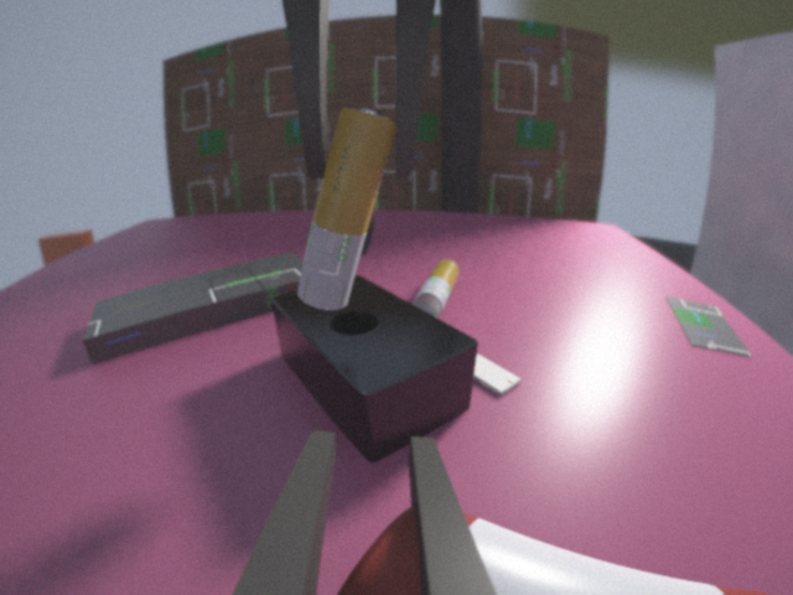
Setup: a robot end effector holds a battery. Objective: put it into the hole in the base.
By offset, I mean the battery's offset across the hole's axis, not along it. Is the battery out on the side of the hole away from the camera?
No

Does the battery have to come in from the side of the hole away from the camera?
No
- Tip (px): [322, 297]
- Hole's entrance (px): [354, 322]
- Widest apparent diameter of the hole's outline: 49 px
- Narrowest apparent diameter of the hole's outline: 23 px
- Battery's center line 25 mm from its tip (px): [338, 232]
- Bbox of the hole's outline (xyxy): [329, 311, 378, 335]
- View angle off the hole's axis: 62 degrees
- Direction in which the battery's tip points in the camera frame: [-0.29, 0.87, 0.39]
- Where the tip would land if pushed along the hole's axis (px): [327, 340]
